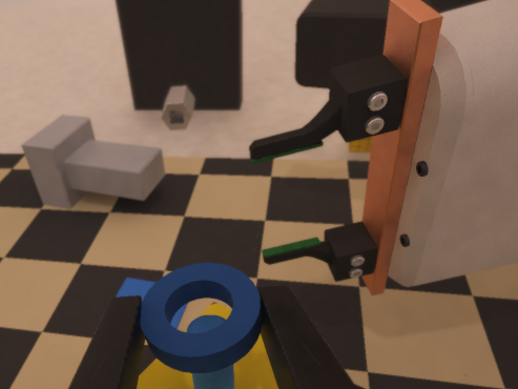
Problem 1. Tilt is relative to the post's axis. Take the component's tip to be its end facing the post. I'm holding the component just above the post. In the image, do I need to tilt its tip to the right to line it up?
No
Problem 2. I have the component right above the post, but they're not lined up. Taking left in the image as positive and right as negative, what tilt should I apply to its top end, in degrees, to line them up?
-5.5°
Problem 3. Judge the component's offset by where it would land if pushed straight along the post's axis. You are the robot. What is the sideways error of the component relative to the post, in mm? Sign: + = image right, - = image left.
-1.7 mm
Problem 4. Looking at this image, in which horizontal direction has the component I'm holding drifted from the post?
To the left.
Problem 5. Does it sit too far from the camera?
No.
